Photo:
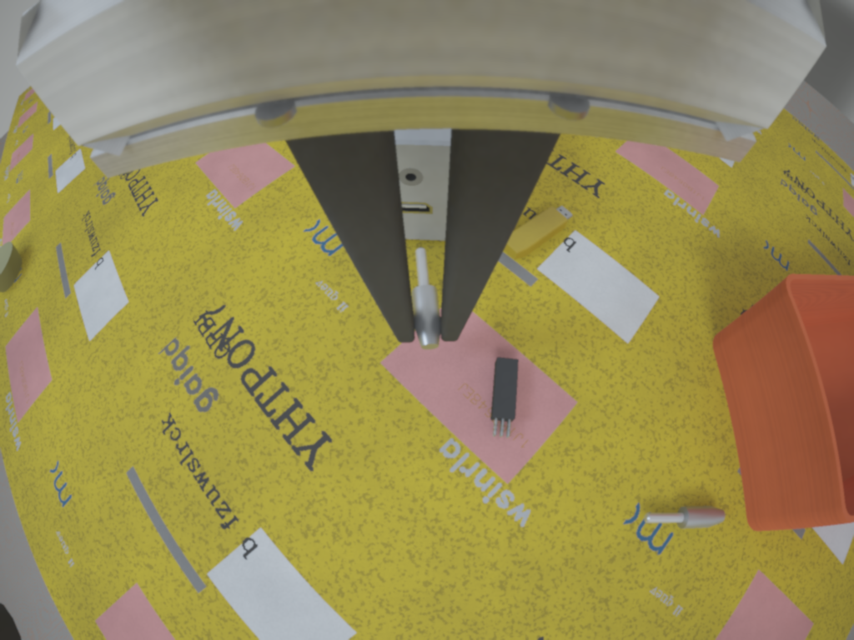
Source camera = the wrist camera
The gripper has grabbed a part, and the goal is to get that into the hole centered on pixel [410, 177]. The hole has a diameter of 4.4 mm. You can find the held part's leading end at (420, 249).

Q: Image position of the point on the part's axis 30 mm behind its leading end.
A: (427, 321)
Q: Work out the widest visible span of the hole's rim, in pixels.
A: 11 px
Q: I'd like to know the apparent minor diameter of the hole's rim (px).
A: 8 px
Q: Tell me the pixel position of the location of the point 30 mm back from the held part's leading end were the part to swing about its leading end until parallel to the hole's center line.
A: (414, 320)
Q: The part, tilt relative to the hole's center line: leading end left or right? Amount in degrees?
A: left, 9°
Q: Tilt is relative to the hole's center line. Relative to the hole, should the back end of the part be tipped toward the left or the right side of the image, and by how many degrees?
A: Toward the left side, 9 degrees
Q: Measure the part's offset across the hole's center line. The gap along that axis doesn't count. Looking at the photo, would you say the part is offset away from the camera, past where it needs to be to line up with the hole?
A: Yes
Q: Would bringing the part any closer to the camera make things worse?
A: No
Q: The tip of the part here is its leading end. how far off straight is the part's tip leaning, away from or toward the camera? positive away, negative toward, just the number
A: -2°
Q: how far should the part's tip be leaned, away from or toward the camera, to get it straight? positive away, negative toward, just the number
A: +2°
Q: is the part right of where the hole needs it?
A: yes
